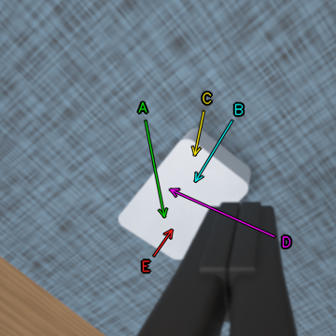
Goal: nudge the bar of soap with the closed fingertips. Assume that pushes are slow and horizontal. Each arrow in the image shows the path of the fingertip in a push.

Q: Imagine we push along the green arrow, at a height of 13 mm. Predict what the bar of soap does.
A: It slides, and turns counterclockwise by about 25° (seen from above).
